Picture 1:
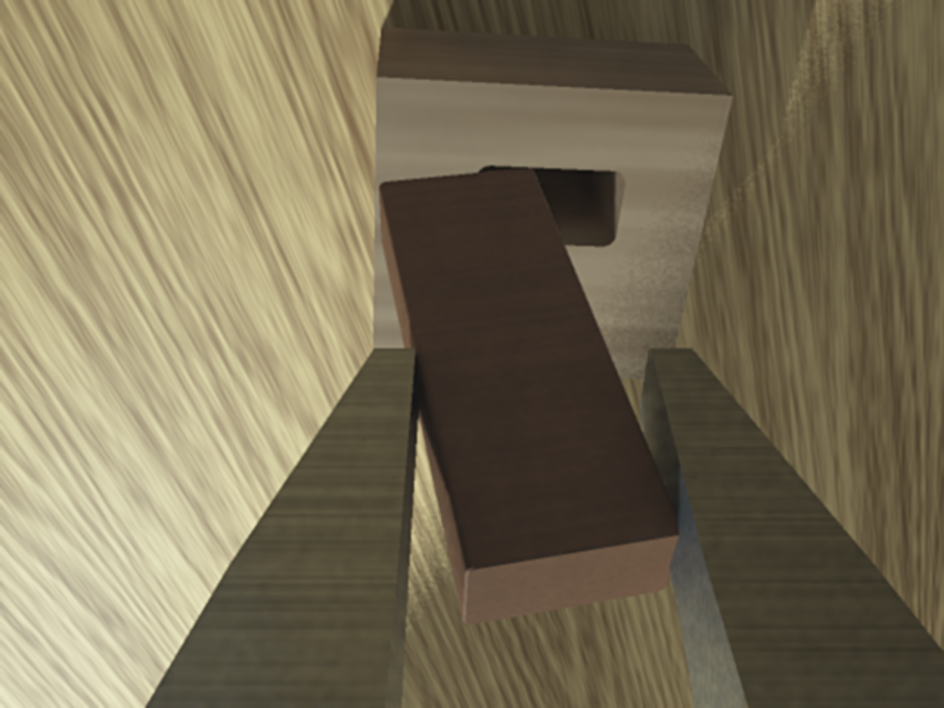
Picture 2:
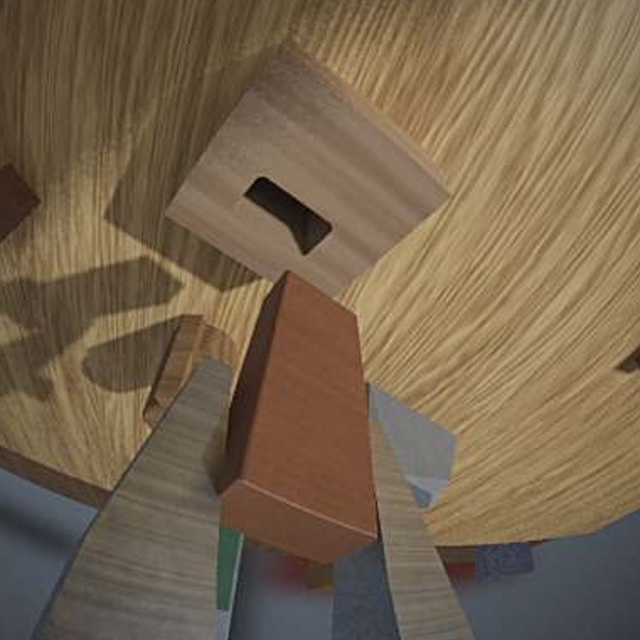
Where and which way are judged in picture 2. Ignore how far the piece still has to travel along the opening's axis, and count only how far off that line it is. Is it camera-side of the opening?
No.
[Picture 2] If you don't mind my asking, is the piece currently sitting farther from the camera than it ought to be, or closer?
farther
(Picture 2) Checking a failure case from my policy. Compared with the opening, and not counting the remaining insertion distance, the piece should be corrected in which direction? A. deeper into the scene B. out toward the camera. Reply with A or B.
B
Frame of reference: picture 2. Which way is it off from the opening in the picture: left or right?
Right
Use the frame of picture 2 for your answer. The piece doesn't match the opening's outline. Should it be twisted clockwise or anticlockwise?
clockwise
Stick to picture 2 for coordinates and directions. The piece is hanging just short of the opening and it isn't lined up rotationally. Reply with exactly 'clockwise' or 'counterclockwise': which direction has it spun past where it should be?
counterclockwise
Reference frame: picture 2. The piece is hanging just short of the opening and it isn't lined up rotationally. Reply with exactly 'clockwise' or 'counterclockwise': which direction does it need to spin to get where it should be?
clockwise
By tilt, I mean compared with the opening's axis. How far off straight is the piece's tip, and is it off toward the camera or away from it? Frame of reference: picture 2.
16°, away from the camera
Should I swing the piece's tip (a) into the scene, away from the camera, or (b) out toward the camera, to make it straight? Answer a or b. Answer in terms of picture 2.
b
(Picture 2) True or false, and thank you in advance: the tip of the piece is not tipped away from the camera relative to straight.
False
